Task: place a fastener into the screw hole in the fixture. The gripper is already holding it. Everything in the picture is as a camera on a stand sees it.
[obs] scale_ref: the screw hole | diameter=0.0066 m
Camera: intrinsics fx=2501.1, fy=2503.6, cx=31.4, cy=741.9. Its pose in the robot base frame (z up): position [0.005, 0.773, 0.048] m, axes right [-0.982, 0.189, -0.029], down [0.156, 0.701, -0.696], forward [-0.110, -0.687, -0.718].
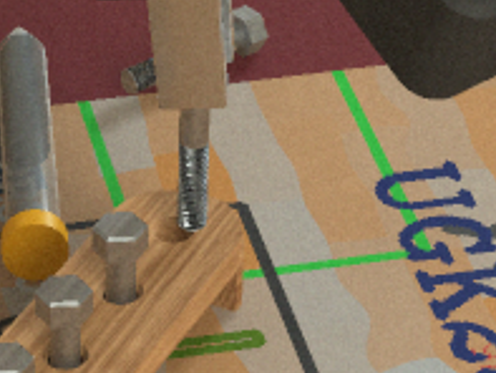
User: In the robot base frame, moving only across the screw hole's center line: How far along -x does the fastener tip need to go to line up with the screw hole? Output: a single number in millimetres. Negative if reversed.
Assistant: -3.7
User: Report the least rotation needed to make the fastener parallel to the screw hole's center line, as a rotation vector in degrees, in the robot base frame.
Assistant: [1, 0, 0]
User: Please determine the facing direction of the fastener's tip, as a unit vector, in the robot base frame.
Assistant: [0.00, -0.01, -1.00]
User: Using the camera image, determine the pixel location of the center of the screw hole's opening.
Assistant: (172, 229)
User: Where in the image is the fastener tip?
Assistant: (192, 223)
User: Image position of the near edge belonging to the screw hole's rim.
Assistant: (172, 239)
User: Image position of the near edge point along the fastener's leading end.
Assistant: (191, 232)
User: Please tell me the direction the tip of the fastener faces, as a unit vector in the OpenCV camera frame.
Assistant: [0.03, 0.69, 0.73]
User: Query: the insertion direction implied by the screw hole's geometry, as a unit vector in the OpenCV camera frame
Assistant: [0.03, 0.70, 0.72]
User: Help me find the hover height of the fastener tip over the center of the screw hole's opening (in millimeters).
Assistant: 1.6 mm
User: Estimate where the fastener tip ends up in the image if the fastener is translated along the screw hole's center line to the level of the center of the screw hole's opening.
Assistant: (191, 230)
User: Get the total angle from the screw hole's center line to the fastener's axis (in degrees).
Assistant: 1°
